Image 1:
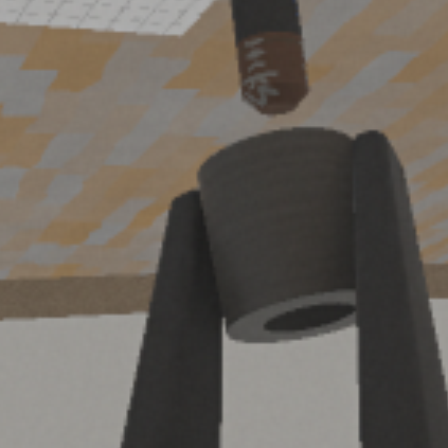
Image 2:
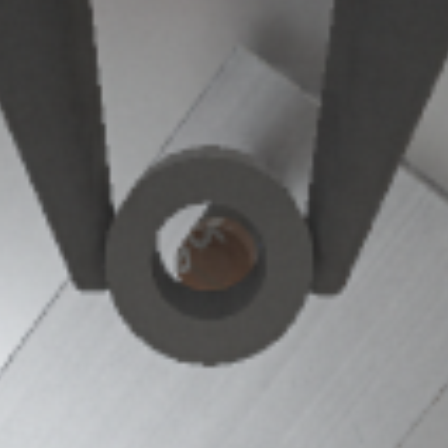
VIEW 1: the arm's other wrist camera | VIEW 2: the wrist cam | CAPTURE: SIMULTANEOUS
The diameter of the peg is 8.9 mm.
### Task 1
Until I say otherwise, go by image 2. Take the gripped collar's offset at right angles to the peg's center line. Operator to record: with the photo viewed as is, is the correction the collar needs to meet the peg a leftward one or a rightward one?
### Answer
Leftward

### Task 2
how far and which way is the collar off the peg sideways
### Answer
0.7 mm right

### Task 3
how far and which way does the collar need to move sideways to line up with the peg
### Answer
0.7 mm left

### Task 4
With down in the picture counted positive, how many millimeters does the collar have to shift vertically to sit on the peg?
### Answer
4.7 mm

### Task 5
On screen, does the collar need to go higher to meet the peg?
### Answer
No

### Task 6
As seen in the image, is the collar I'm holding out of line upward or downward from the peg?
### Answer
upward

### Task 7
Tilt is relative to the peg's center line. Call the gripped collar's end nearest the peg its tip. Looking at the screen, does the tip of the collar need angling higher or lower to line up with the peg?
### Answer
Higher

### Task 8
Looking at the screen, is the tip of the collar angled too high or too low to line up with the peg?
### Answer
Too low

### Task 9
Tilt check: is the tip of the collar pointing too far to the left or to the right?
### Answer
left
